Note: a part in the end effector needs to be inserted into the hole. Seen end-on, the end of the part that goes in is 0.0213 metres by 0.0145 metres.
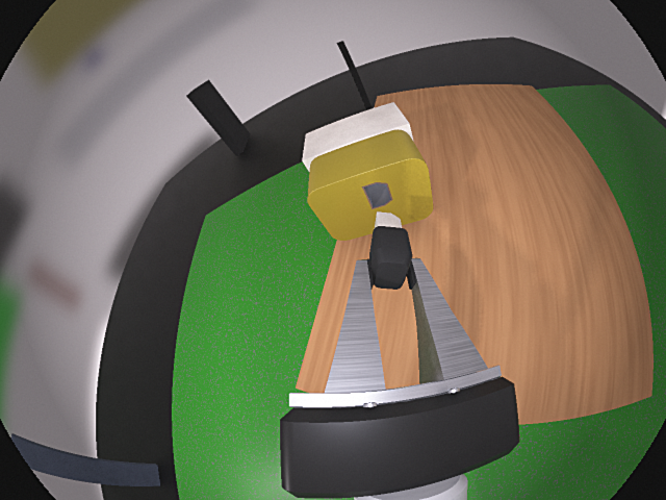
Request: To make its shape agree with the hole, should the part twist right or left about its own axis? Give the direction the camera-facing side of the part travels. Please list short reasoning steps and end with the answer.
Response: Across its tip, its midline runs from (374, 226) to (397, 229)
Matched to the hole, that would run from (374, 230) to (397, 224)
So it's rolled about 24° right
Final answer: Left
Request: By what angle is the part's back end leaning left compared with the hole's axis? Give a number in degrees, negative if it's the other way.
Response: +4
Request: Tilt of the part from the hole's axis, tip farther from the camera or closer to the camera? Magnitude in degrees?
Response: Farther, 17 degrees
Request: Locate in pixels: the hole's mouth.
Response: (378, 195)
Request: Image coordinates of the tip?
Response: (386, 227)
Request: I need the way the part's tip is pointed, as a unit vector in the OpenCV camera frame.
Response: [0.13, -0.64, 0.76]
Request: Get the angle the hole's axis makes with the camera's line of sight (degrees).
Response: 43 degrees
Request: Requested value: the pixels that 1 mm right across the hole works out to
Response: 1.4
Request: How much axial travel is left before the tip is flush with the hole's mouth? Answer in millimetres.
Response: 29.6 mm
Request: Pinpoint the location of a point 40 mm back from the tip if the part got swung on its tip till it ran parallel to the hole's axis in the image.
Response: (398, 287)
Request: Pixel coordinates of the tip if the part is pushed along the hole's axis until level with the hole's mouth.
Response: (378, 195)
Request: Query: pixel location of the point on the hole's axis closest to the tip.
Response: (386, 227)
